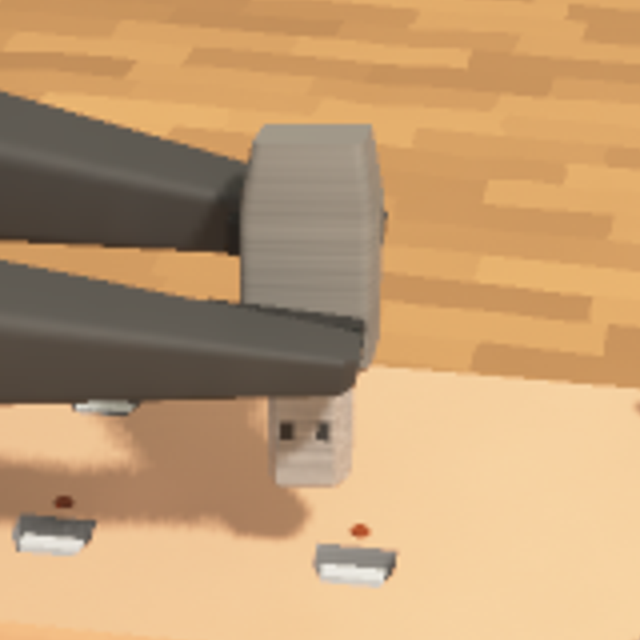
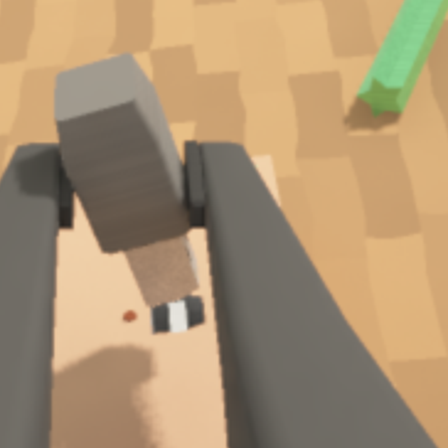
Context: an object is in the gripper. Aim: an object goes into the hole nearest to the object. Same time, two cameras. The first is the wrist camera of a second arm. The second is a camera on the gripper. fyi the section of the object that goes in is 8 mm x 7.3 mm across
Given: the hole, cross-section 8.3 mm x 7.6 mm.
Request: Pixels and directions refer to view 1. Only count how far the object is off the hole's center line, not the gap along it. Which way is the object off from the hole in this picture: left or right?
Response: left
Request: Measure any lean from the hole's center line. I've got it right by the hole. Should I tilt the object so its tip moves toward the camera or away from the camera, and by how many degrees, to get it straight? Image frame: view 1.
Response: Tip away from the camera, 11°
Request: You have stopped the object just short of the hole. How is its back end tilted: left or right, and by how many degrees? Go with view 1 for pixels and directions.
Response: Left, 3°
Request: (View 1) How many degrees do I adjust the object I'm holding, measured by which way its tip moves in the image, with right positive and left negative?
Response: -3°
